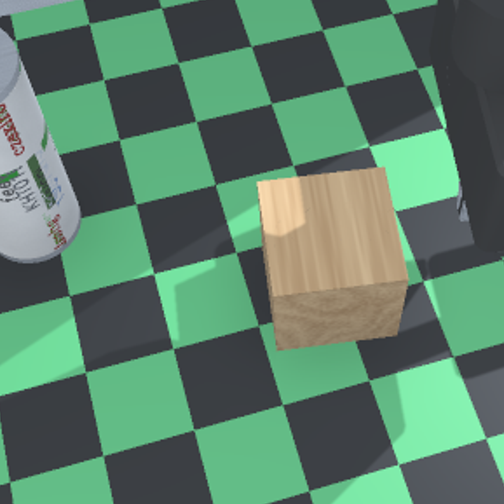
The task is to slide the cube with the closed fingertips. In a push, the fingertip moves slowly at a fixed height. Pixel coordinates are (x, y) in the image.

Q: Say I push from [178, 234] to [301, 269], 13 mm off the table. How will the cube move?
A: It slides along with almost no turn.
